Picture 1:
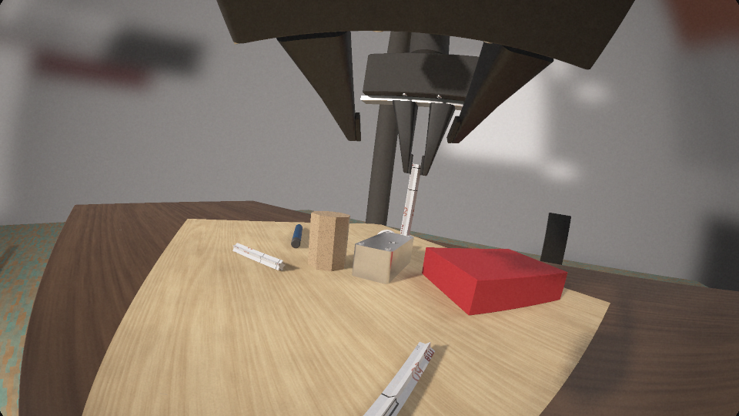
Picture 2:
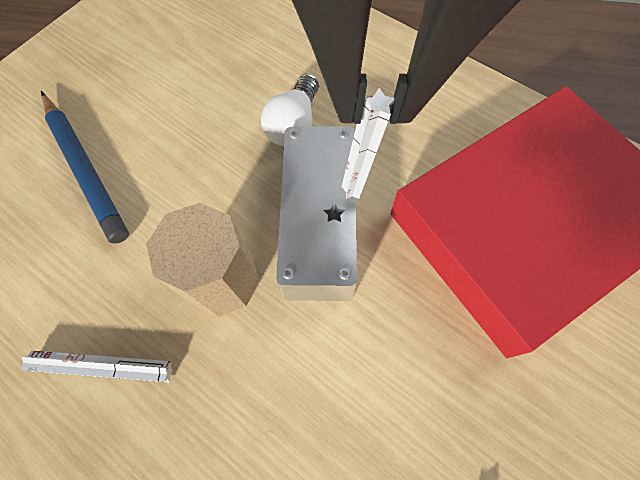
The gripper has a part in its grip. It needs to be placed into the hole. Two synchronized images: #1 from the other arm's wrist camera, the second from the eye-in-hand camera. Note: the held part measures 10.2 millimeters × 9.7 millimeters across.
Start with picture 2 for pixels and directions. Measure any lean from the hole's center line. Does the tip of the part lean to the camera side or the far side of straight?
It leans to the far side, by 5°.

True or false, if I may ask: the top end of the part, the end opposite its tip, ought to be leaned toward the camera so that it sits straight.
False

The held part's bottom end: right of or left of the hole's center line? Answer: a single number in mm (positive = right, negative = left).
8.1

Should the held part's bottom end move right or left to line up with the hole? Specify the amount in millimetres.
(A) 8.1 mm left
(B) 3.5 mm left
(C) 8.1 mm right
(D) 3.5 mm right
A

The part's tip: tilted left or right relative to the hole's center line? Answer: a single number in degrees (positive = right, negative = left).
-5

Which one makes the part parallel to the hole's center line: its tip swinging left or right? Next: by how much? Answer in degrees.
right, 5°

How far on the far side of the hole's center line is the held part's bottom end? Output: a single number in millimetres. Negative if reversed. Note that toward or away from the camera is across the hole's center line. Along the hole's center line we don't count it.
8.7
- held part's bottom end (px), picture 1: (404,234)
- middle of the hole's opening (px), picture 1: (393,242)
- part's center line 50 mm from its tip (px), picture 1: (412,186)
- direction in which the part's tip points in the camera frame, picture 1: [-0.14, 0.97, 0.22]
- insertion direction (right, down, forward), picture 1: [-0.11, 0.99, 0.10]
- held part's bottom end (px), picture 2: (352,190)
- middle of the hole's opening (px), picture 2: (334,213)
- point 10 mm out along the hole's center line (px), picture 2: (334,204)
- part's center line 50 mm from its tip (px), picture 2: (368,138)
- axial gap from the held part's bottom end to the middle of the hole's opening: 8.8 mm
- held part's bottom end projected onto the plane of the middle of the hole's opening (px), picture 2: (351,198)
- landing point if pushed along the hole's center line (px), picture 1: (403,242)
